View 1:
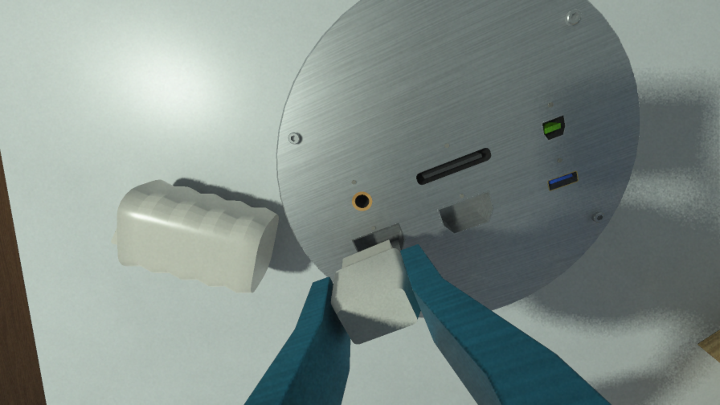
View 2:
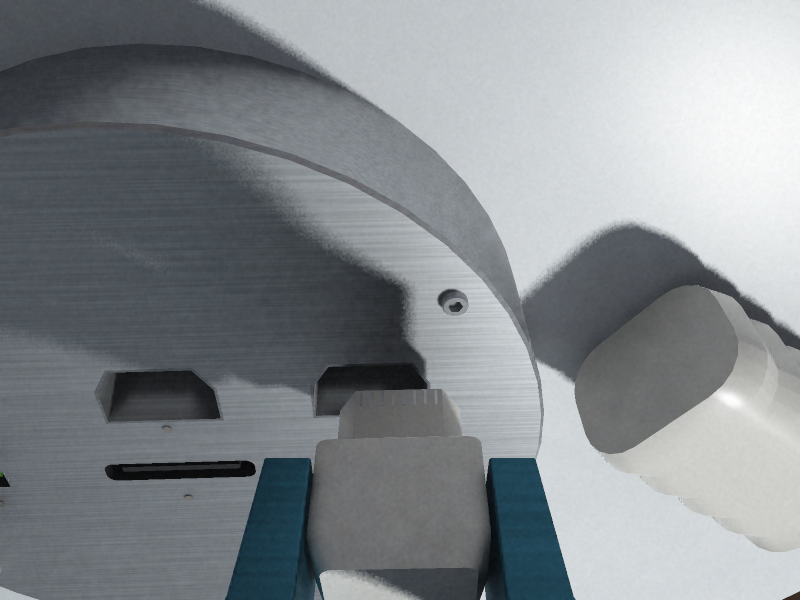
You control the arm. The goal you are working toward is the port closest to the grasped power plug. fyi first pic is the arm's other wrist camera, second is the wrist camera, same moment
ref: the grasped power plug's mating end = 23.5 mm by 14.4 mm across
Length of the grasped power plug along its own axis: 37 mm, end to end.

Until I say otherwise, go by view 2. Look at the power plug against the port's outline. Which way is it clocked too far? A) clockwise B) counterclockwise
B

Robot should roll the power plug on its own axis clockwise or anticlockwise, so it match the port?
clockwise

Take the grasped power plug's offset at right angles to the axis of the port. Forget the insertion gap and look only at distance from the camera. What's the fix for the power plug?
Move it away from the camera.

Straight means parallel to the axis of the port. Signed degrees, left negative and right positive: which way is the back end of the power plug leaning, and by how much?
-2°

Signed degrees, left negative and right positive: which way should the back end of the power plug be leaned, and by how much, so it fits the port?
+2°

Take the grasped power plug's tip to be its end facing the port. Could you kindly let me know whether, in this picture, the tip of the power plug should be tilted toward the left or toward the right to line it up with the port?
The tip should be tilted toward the left.

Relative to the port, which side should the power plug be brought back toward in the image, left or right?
Left

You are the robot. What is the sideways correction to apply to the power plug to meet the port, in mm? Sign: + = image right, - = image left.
-5.8 mm

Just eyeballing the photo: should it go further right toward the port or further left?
It should go further left.
